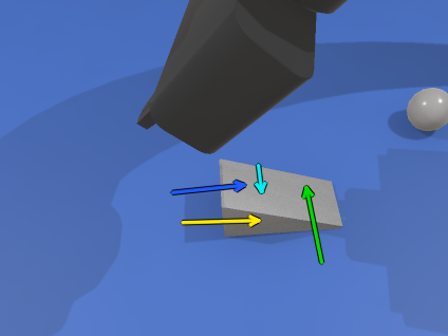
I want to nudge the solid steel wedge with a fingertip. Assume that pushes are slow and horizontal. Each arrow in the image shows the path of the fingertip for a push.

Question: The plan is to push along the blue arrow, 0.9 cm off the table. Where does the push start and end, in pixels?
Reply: From (172, 192) to (244, 185)

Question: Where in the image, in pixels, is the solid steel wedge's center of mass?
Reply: (264, 200)

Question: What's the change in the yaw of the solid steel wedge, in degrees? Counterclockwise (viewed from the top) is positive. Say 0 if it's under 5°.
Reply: -19
